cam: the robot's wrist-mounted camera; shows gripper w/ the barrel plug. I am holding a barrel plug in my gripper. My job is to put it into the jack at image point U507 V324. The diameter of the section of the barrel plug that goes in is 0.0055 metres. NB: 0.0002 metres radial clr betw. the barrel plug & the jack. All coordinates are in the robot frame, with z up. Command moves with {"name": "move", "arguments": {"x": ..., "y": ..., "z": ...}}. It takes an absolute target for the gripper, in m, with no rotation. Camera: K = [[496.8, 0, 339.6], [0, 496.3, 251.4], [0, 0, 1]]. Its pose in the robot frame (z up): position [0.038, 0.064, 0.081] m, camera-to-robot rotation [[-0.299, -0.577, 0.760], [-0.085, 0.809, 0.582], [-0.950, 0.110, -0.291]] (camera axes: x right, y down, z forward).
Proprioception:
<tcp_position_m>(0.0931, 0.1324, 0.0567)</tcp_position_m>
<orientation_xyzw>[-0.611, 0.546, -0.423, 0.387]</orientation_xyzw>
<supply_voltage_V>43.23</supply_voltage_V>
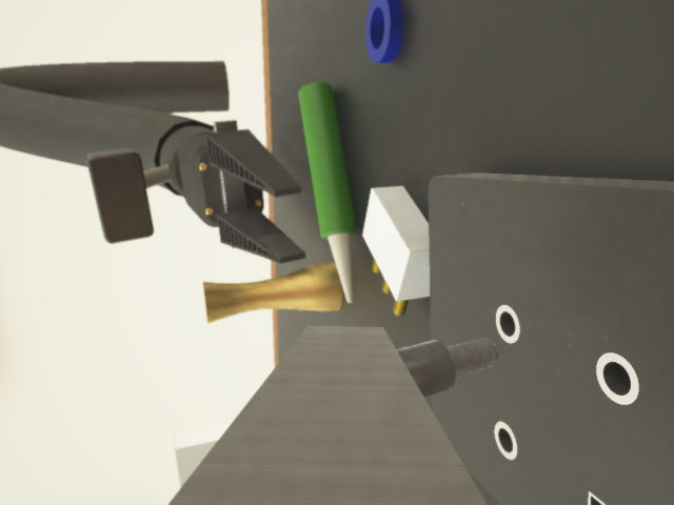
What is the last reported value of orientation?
[-0.611, 0.546, -0.423, 0.387]

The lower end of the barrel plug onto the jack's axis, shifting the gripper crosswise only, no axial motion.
{"name": "move", "arguments": {"x": 0.1065, "y": 0.1413, "z": 0.0567}}
